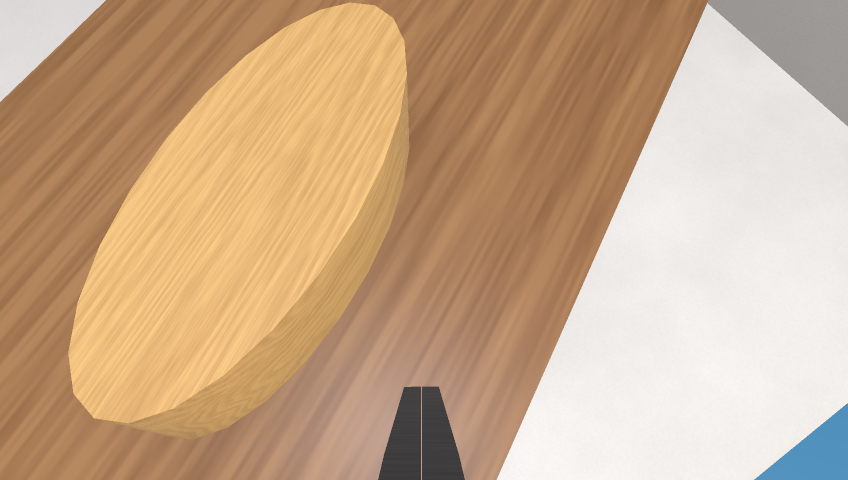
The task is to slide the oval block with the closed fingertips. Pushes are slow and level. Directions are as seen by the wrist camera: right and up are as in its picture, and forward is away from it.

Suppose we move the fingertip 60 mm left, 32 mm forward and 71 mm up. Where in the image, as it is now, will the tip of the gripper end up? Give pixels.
[250, 171]

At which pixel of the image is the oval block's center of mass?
[275, 209]

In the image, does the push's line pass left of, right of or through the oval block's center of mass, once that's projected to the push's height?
Through it

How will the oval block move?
It slides along with almost no turn.
